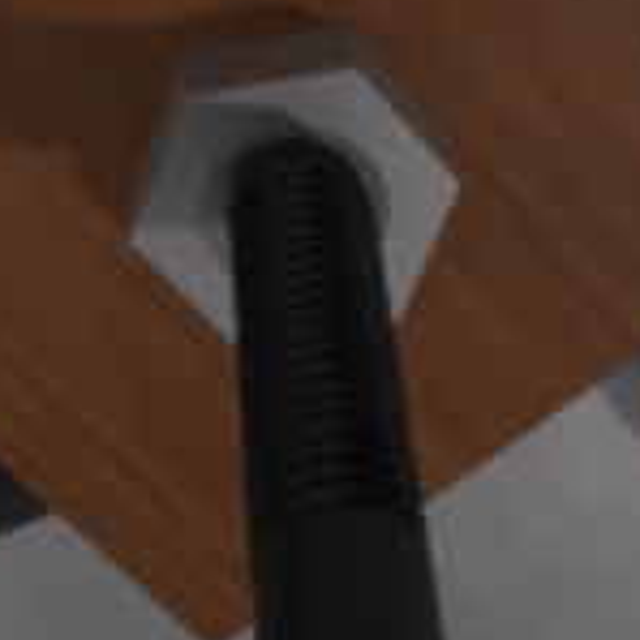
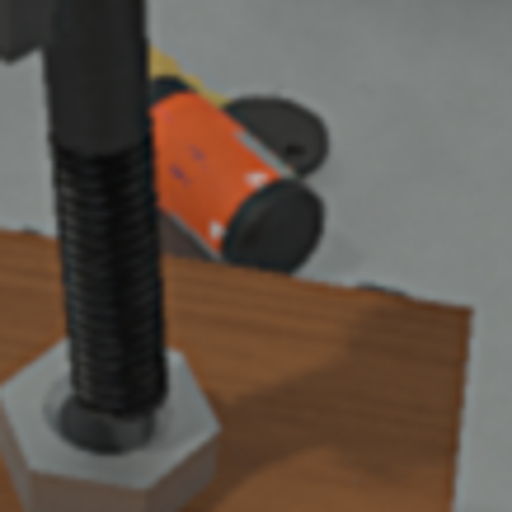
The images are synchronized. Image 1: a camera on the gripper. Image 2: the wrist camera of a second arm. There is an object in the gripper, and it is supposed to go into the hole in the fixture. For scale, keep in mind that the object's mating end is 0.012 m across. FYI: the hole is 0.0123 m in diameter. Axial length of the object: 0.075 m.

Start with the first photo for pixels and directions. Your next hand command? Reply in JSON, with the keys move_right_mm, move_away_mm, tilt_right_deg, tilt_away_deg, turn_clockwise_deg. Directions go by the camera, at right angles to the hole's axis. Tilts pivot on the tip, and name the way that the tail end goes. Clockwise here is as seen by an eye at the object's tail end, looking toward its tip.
{"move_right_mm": -0.5, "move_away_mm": 2.5, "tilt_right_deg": 0, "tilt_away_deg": -9, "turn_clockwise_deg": 0}
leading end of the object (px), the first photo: [301, 212]
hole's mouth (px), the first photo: [294, 213]
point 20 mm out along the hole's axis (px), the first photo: [309, 342]
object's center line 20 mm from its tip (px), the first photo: [320, 382]
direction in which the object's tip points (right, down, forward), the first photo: [-0.06, -0.54, 0.84]
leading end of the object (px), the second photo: [121, 394]
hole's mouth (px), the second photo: [108, 408]
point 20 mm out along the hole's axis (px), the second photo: [115, 288]
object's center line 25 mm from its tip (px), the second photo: [108, 222]
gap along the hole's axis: 4.7 mm
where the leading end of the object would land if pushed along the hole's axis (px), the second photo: [119, 421]
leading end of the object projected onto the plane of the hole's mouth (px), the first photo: [298, 185]

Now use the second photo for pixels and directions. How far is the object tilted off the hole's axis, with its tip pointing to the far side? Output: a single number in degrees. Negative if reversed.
-6

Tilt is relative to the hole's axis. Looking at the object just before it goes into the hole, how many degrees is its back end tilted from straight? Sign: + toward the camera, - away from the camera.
-6°
